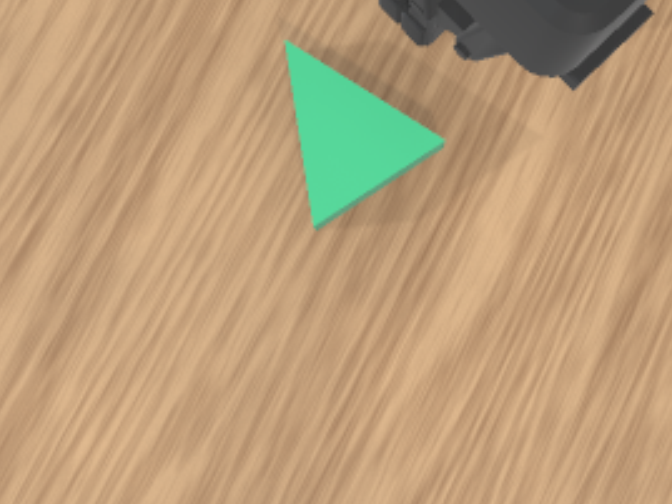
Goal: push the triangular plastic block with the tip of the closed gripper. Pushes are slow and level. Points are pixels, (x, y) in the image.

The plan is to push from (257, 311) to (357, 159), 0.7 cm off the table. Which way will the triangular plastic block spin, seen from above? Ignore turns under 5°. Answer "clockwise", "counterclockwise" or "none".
counterclockwise

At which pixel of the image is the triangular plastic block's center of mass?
(348, 138)

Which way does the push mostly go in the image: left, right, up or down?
up
